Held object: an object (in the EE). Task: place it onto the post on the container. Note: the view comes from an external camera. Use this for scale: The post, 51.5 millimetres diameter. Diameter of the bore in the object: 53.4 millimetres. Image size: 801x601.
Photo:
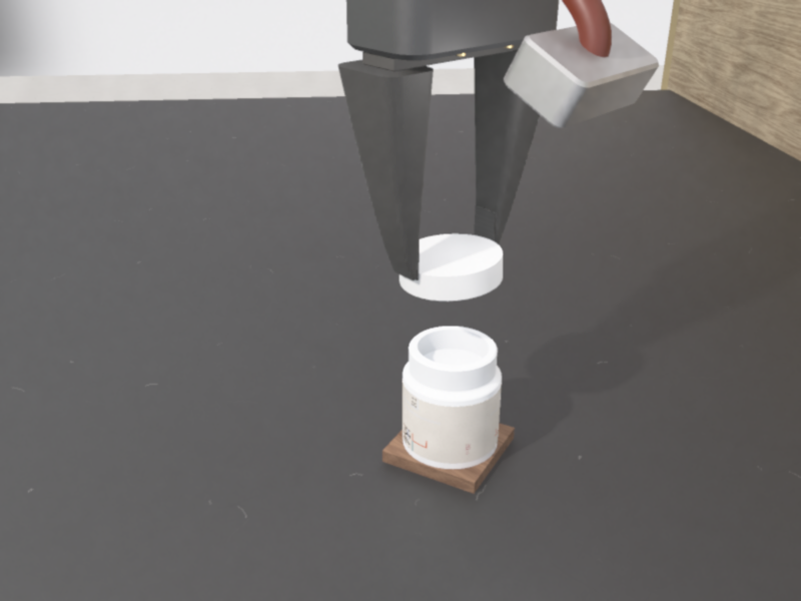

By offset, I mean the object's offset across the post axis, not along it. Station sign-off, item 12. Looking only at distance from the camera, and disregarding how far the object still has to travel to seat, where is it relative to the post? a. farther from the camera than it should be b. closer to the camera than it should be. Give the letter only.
a
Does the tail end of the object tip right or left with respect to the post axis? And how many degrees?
left, 4 degrees
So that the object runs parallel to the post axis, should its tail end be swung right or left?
right
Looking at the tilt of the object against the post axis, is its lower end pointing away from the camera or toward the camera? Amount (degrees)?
0 degrees
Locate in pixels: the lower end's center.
[451, 277]
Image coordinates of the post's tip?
[453, 346]
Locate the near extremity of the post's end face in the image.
[452, 368]
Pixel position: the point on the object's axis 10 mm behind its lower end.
[450, 261]
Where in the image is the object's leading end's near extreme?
[450, 301]
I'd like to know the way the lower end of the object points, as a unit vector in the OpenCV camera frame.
[0.07, 0.89, 0.45]
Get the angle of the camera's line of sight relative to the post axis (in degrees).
60 degrees
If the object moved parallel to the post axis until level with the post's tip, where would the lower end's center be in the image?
[448, 343]
